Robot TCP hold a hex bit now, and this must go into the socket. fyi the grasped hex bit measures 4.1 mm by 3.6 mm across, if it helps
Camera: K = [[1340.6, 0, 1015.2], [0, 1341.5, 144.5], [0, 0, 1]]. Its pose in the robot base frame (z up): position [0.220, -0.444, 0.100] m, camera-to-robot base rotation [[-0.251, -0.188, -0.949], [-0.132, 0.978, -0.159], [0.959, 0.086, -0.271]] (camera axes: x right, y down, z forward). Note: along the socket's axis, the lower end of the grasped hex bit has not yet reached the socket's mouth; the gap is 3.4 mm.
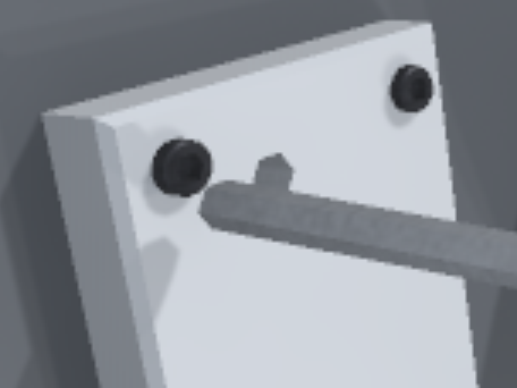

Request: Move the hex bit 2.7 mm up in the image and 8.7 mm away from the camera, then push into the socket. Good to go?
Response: Not yet. Swing the hex bit's back end 3.1° up in the image, pivoting on its tip. Then make that move, and slide it straight in.
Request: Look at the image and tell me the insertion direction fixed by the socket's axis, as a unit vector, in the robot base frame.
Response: [0.00, 0.00, -1.00]
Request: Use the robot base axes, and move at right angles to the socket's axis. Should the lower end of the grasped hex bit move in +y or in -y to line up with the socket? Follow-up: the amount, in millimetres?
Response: -y, 3.2 mm
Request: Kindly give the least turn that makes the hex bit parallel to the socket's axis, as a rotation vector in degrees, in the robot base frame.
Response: [3, 2, 0]
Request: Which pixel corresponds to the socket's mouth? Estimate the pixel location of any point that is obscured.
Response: [273, 178]
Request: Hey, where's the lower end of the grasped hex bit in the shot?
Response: [216, 203]
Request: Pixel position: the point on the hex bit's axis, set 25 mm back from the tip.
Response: [481, 253]
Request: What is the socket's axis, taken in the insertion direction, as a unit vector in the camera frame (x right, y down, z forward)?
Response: [-0.96, -0.09, 0.27]
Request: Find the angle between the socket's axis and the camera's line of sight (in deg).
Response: 45.6°
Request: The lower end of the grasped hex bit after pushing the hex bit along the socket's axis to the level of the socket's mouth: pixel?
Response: [183, 199]
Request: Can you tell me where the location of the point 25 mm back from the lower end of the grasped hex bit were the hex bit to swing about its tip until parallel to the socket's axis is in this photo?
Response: [479, 235]
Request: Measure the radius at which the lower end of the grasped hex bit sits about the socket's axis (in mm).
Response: 9.1 mm
